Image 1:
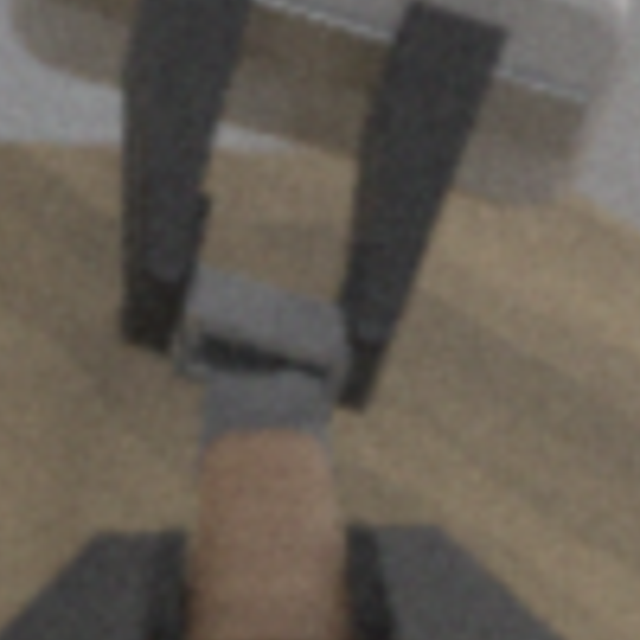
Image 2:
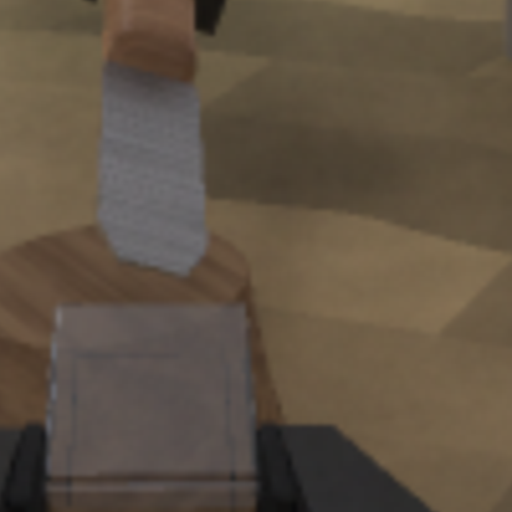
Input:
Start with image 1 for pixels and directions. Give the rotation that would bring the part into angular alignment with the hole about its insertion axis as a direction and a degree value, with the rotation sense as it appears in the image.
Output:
clockwise 18.3 deg
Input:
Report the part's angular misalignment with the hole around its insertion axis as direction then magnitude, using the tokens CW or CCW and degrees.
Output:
CCW 18.3
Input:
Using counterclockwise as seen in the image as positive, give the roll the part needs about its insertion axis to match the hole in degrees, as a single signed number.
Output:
-18.3
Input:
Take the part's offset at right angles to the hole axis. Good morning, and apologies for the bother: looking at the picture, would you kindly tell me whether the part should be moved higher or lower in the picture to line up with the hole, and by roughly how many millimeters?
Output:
Lower, by 1.9 mm
